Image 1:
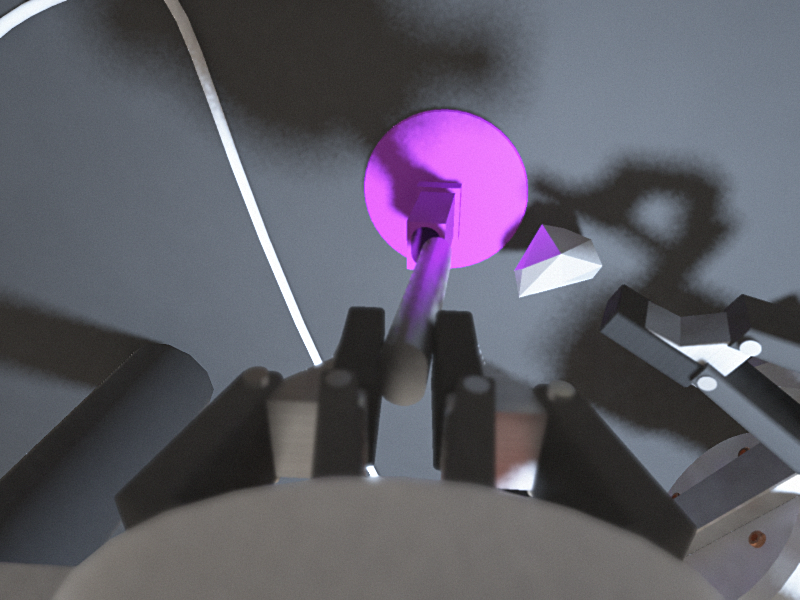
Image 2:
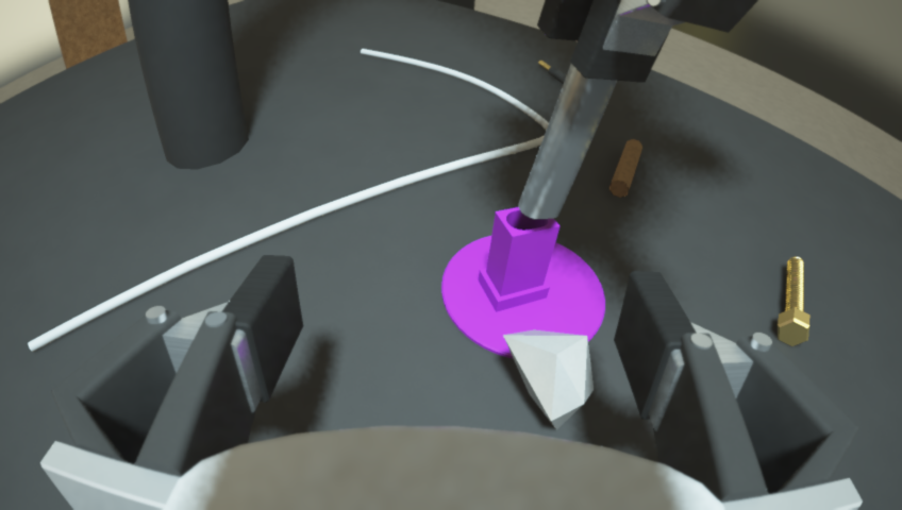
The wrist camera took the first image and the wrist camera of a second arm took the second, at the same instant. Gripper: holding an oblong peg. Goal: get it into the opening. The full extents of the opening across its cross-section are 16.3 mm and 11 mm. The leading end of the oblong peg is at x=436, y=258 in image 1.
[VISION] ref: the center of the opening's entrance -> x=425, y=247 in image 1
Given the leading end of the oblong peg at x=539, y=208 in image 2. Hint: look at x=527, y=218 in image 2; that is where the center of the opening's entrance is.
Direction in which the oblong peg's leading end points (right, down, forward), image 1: [0.16, -0.40, 0.90]
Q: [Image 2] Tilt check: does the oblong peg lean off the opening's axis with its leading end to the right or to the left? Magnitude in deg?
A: 8° left
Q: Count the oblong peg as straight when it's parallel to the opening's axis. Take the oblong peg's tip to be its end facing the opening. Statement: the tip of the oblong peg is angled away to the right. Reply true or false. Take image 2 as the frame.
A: false
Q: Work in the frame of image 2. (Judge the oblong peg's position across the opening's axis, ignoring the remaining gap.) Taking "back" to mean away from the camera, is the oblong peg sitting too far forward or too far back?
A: too far forward
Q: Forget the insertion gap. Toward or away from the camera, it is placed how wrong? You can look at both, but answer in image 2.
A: Too much toward the camera
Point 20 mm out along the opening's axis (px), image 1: x=416, y=273
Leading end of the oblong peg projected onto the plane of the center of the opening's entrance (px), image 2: x=534, y=227
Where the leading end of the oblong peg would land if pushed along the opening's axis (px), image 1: x=439, y=247
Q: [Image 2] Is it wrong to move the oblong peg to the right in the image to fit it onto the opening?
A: Yes
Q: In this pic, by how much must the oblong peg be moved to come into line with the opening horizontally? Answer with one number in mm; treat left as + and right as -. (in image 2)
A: +3 mm
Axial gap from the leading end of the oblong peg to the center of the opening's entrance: 9 mm
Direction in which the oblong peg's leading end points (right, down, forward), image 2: [-0.22, 0.71, 0.67]
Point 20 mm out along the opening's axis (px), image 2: x=537, y=173
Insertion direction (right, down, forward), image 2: [-0.06, 0.72, 0.70]
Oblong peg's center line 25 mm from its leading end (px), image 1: x=428, y=285
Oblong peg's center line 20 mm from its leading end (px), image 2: x=558, y=161
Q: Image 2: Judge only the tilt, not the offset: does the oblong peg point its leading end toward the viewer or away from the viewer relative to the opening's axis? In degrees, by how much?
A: 3° toward
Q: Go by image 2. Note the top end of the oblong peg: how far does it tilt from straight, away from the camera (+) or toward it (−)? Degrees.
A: 3°
